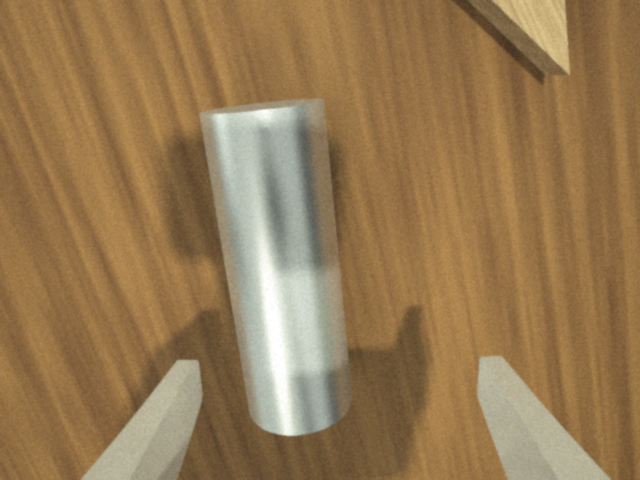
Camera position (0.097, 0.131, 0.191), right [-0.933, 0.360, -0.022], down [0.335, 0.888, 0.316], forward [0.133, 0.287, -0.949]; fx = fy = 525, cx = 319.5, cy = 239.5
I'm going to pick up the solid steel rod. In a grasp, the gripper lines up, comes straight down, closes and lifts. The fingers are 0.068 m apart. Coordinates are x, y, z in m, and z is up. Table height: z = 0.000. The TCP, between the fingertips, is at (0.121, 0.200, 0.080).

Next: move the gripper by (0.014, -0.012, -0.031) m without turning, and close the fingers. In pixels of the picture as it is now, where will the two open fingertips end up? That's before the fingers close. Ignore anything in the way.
(166, 303) and (394, 299)

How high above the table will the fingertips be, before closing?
0.049 m

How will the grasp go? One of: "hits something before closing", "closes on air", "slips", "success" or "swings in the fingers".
closes on air

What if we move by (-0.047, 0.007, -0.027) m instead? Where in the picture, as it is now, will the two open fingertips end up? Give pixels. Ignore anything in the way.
(382, 295) and (623, 291)

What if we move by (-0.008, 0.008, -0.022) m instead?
(253, 349) and (491, 346)
